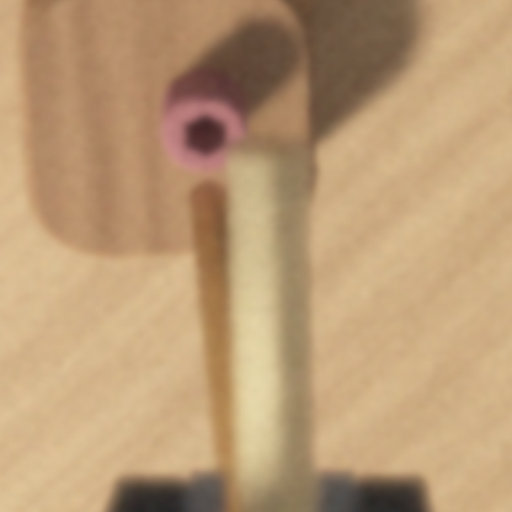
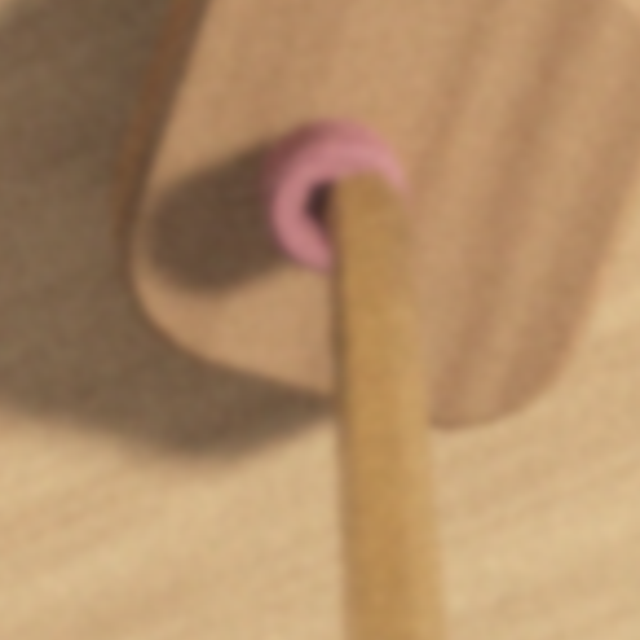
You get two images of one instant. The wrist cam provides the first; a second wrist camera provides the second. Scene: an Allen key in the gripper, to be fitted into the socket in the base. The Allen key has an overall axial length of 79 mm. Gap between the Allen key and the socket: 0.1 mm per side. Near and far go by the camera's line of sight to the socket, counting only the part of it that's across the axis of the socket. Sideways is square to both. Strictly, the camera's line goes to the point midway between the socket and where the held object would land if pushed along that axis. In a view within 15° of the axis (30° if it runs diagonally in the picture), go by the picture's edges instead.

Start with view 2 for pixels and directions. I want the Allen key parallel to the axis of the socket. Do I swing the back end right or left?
right

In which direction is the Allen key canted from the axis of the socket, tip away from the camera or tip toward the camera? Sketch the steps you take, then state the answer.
If it were straight, the Allen key would be seen about 16° from end-on
It's seen about 23° from end-on
Its back end leans 23 - 16 = 7° away from the camera, so its tip points toward the camera
=> toward

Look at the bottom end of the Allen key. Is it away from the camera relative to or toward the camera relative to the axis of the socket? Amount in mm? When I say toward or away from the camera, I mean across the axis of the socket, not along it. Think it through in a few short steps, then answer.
View 2: tip at (366, 200), socket at (338, 211)
View 1: tip at (209, 200), socket at (205, 135)
Let g be the gap along the axis, d the offset away from view 2's camera, and s the offset to the right in view 2
s ≈ 1.2 mm
In view 2 it looks -0.1 mm out along the axis: 0.27 g + 0.96 d - 0.01 s = -0.1
In view 1 it looks 4.3 mm out along the axis: 0.43 g - 0.73 d + 0.52 s = 4.3
Solving: g = 5.7 mm, d = -1.7 mm
=> toward, 1.7 mm

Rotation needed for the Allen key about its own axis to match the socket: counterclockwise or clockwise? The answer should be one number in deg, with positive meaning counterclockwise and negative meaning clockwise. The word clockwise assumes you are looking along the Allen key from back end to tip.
0

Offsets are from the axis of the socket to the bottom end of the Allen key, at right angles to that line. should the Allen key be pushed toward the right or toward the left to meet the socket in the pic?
toward the left
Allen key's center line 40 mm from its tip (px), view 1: (239, 437)
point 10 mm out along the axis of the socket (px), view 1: (209, 202)
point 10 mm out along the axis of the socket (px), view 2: (360, 275)
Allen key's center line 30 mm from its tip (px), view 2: (389, 547)
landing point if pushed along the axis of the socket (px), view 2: (353, 166)
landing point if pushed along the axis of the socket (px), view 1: (207, 162)
